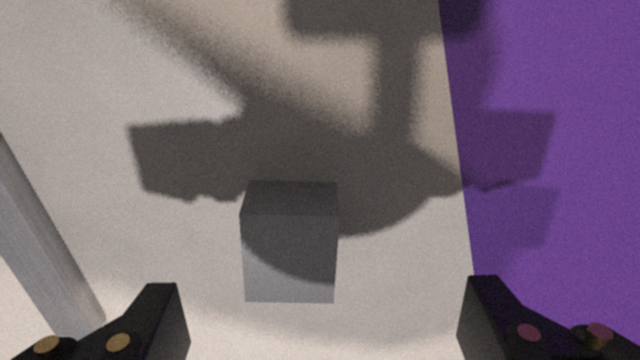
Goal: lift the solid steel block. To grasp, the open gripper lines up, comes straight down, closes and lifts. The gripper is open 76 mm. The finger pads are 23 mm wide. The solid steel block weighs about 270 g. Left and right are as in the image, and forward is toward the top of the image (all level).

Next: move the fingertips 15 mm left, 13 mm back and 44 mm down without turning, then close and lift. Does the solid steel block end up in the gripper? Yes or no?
Yes

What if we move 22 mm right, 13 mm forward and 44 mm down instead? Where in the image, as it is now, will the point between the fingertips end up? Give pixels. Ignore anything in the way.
[382, 189]

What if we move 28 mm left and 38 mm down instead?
[242, 230]

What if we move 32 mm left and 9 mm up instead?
[198, 340]
